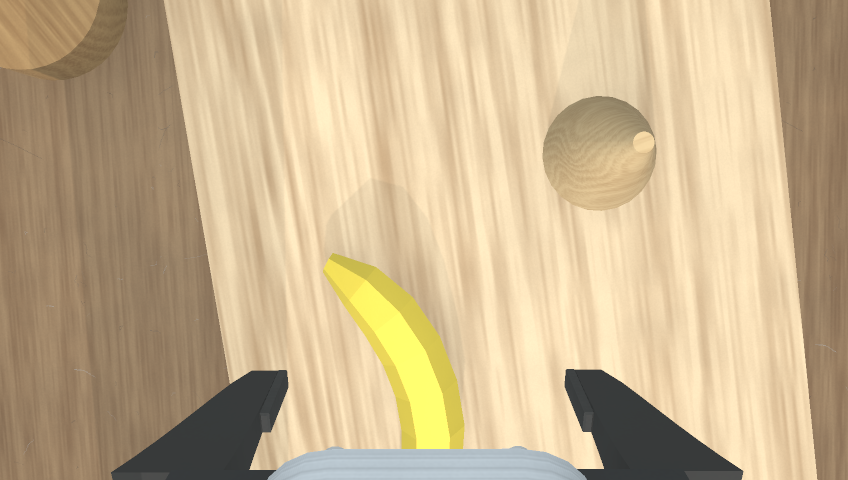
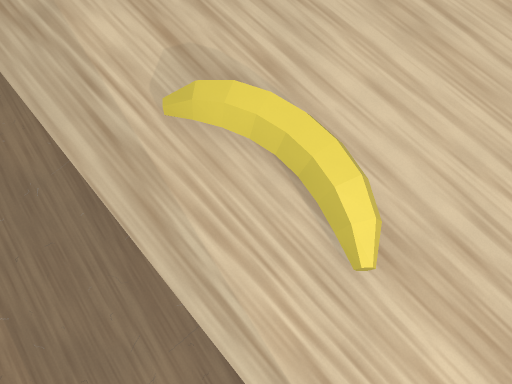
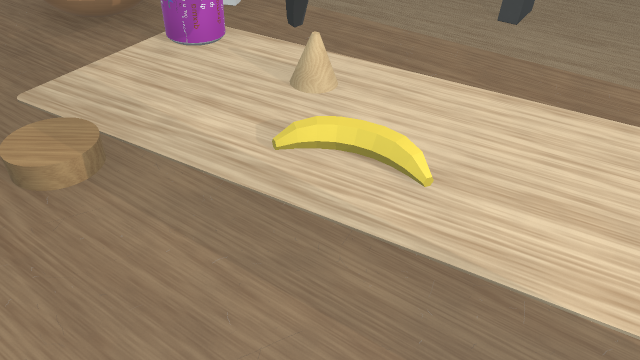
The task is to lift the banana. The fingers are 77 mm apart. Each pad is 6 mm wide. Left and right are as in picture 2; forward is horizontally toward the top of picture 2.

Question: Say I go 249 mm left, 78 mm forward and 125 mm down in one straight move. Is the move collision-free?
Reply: No
